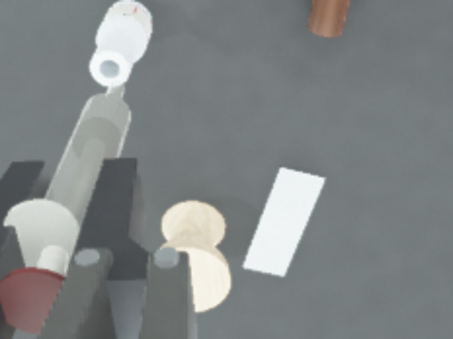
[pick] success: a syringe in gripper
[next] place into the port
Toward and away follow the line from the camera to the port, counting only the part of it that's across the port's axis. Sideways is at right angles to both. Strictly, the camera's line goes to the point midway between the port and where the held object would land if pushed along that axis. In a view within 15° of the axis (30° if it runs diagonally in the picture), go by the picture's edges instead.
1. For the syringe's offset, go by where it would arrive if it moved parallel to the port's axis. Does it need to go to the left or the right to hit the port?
left
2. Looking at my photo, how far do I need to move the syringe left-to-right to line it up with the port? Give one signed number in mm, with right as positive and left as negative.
-4.5 mm
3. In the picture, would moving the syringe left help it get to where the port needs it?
Yes
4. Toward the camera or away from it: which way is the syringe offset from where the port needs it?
Away
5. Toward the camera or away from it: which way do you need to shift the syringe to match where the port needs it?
Toward
